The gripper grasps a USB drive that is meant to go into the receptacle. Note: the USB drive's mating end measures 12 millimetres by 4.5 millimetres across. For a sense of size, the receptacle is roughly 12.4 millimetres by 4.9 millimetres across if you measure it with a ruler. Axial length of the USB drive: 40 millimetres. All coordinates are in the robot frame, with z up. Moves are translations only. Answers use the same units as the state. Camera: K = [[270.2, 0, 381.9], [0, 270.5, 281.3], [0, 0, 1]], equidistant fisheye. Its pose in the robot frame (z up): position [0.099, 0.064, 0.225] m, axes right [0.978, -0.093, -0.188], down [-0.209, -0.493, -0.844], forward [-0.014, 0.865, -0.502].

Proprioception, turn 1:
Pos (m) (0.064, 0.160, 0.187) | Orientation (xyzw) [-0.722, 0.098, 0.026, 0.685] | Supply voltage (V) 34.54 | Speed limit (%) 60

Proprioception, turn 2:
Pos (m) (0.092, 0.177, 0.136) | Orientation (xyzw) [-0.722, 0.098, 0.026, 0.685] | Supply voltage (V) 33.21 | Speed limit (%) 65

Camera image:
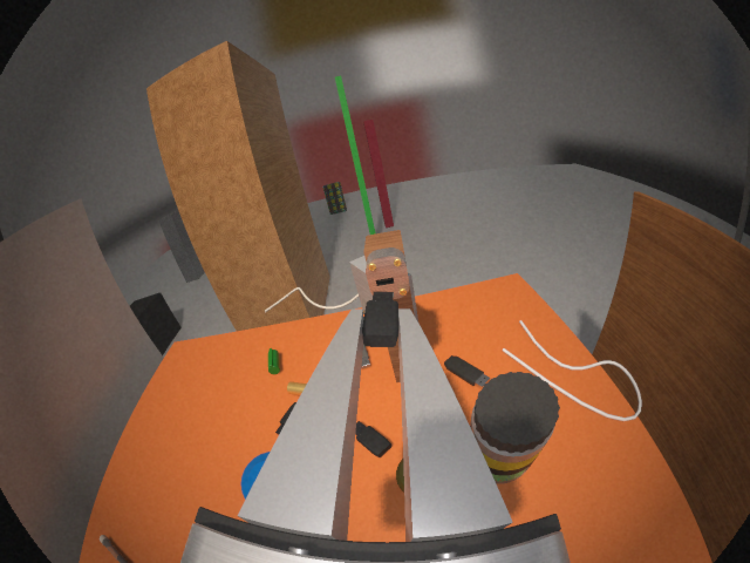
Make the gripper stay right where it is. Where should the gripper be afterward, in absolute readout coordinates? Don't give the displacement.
(0.092, 0.177, 0.136)
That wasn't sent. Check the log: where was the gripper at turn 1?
(0.064, 0.160, 0.187)
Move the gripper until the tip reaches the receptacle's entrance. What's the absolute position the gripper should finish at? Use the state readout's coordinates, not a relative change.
(0.094, 0.204, 0.129)
